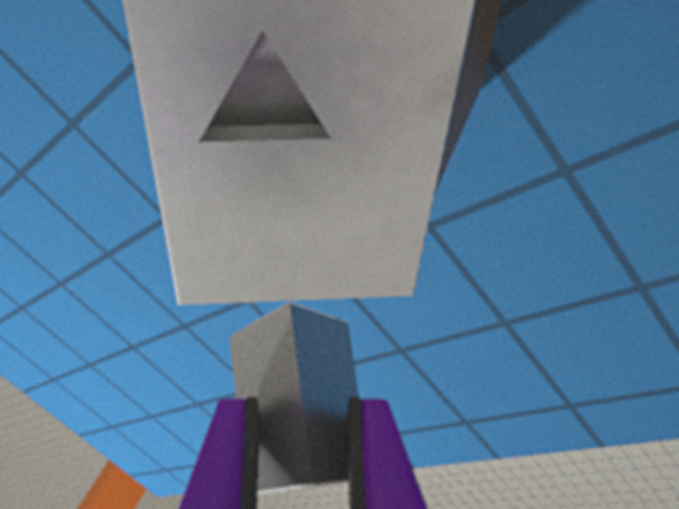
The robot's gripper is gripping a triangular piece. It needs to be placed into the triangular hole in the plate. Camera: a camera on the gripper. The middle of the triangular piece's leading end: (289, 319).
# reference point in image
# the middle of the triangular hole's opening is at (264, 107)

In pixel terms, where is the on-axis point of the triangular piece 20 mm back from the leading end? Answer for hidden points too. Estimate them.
(302, 423)
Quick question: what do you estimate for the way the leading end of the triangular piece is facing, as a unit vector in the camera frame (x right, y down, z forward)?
[-0.13, -0.97, 0.20]
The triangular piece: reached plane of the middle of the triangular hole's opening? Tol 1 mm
No
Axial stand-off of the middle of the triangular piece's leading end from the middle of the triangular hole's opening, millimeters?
24.0 mm
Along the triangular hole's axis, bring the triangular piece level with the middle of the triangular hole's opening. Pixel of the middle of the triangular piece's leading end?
(282, 231)
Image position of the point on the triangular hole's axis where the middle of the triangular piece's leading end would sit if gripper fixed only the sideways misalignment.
(269, 197)
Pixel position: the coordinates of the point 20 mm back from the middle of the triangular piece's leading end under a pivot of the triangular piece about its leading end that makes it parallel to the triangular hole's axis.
(295, 408)
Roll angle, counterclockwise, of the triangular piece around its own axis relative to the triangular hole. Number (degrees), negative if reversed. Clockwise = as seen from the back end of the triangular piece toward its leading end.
2
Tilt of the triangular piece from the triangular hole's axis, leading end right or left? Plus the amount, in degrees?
3° left
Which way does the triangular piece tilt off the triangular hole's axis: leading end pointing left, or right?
Left
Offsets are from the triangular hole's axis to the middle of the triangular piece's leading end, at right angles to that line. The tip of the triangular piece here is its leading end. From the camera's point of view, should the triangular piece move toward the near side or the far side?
Toward the near side.
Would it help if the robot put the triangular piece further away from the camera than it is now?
No
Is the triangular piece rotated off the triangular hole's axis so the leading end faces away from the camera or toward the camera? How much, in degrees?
26° toward
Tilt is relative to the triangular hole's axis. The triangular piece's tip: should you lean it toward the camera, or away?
away
